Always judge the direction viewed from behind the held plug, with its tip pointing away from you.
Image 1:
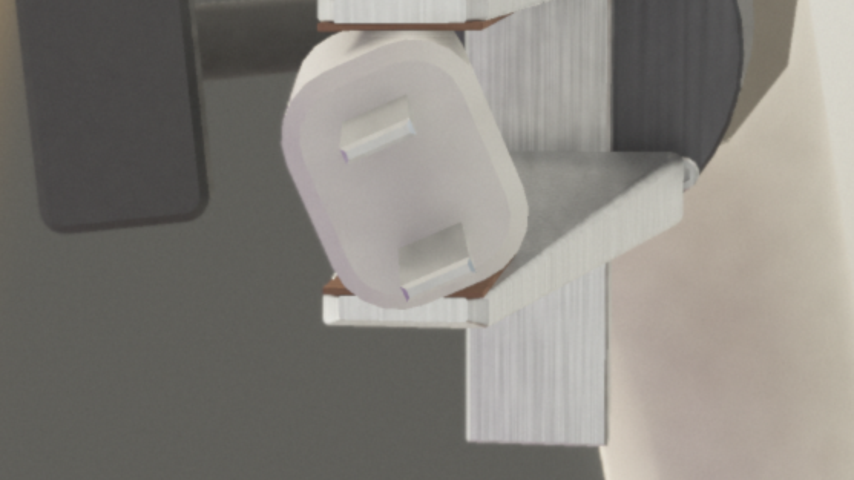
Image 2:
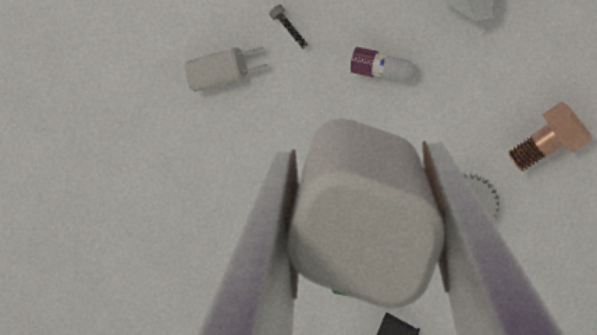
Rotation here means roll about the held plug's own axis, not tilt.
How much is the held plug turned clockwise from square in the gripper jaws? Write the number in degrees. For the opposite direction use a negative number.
+23
